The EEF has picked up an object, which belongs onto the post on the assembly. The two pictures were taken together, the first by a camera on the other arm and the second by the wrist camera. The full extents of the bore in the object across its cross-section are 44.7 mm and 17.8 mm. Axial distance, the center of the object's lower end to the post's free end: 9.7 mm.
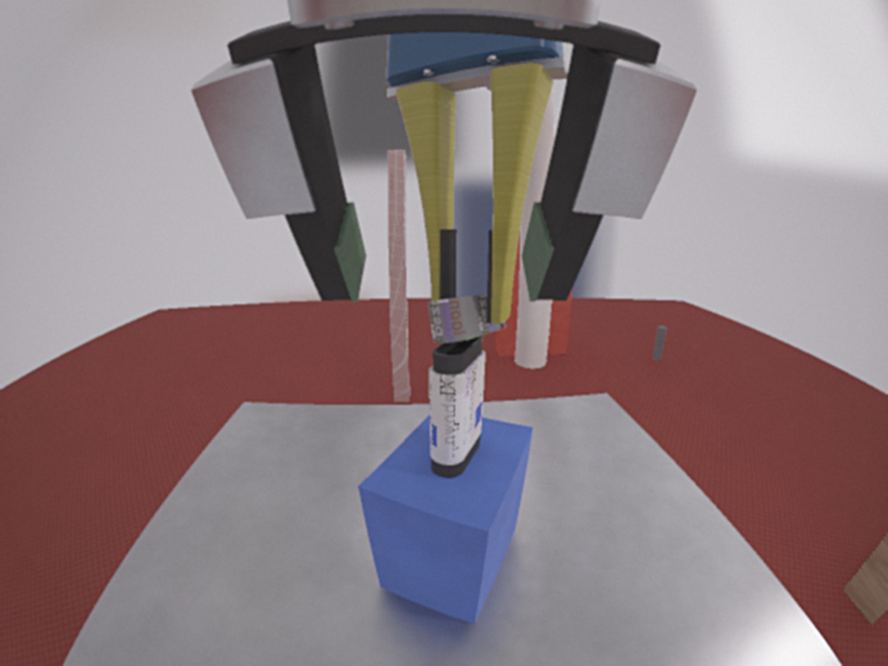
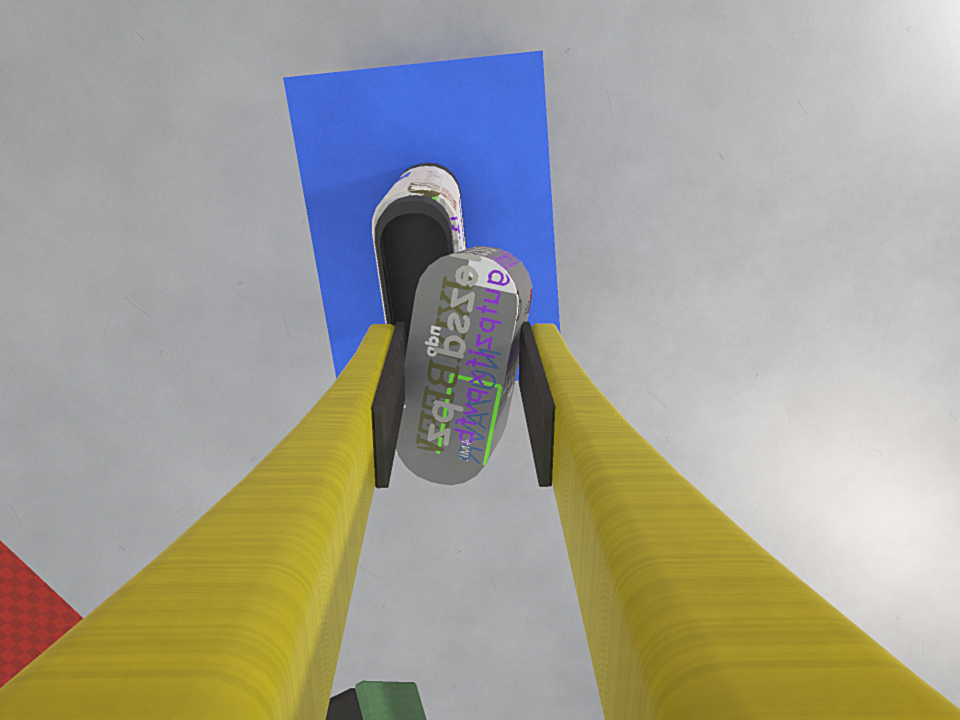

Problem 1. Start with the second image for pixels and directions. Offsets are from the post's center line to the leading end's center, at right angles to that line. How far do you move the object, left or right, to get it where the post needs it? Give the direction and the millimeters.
12.9 mm left
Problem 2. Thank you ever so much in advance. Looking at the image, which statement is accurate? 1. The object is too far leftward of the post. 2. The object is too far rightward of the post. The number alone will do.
2
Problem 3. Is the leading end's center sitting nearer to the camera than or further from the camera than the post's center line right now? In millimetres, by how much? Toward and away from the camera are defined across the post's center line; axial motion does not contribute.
Further, 8.8 mm
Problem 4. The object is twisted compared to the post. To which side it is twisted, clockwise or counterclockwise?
Clockwise
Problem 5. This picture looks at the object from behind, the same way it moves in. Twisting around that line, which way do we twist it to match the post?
Counterclockwise.
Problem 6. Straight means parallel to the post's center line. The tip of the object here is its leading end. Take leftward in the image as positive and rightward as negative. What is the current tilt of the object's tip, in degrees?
-14°
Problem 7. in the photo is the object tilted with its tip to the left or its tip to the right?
right
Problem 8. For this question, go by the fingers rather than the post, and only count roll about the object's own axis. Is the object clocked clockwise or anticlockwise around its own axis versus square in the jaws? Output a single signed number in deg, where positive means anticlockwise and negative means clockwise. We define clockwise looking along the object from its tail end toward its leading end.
-10
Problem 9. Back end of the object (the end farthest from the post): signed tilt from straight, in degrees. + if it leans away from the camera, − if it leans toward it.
-6°
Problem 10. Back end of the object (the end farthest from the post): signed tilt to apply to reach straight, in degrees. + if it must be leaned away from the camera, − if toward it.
6°
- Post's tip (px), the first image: (459, 343)
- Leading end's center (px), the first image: (471, 334)
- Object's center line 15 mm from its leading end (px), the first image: (467, 304)
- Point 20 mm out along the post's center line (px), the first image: (459, 307)
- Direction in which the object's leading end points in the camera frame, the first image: [0.15, 0.99, 0.08]
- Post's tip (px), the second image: (420, 298)
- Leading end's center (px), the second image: (474, 352)
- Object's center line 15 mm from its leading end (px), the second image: (458, 368)
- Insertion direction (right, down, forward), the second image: [-0.02, -0.34, 0.94]
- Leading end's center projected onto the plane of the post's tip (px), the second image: (474, 339)
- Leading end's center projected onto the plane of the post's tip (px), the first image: (471, 352)
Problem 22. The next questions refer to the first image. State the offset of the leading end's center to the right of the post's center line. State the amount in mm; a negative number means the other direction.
6.6
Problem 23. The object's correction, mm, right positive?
-6.6 mm
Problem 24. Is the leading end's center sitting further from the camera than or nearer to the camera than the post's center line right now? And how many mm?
Nearer, 14.2 mm
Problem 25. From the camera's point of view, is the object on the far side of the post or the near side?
The near side
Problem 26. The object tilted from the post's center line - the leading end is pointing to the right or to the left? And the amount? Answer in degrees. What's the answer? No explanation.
Right, 9 deg
